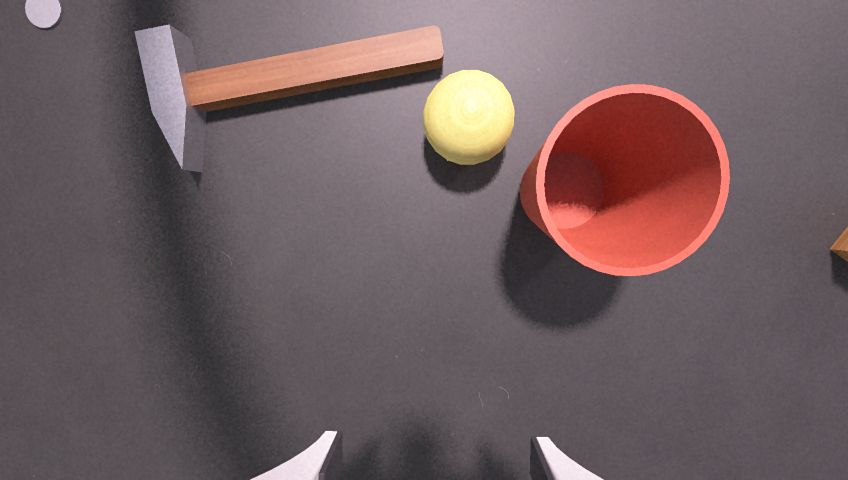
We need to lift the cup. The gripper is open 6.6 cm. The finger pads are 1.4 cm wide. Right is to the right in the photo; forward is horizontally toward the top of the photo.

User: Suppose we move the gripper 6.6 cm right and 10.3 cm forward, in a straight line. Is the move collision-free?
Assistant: Yes
